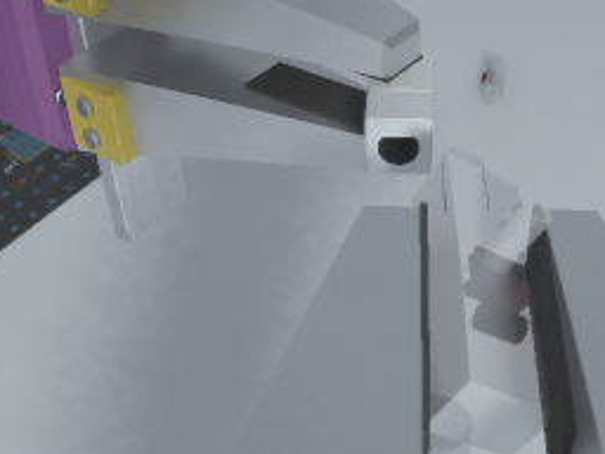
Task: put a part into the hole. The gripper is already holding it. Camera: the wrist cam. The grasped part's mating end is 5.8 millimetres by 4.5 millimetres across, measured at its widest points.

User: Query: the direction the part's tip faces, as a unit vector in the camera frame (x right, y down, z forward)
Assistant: [-0.02, -0.68, 0.73]

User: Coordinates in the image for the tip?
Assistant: (460,159)

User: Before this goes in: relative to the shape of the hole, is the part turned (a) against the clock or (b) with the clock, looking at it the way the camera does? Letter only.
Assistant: b

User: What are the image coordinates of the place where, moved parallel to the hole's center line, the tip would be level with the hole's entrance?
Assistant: (457,107)

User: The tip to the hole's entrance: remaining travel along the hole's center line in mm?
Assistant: 13.3 mm

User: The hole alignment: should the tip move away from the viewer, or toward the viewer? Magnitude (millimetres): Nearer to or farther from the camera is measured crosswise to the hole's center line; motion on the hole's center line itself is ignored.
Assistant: 7.2 mm away

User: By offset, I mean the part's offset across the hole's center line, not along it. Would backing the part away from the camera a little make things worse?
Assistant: No

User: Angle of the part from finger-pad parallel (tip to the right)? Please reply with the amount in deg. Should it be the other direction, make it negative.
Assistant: -2

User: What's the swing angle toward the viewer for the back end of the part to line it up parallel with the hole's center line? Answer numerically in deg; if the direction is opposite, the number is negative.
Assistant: +1

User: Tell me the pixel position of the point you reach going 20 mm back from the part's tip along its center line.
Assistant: (472,256)

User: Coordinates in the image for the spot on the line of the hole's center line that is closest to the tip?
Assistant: (397,200)

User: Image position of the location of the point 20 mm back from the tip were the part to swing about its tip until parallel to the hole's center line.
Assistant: (467,255)

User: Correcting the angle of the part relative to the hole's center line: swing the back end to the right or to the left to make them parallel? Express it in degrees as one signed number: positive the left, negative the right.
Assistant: +2

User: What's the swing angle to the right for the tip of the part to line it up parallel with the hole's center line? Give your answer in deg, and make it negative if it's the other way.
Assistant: +2

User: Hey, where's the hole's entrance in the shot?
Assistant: (398,148)
